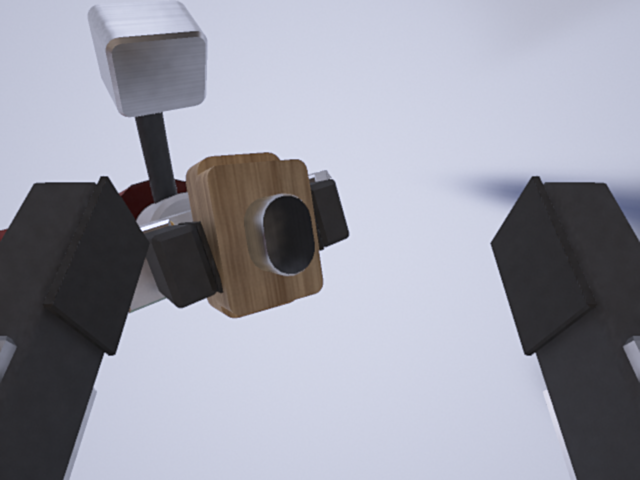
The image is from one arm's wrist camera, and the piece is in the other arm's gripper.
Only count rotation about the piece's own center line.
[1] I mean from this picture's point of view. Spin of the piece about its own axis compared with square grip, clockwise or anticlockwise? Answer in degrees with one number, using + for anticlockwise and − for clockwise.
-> -9
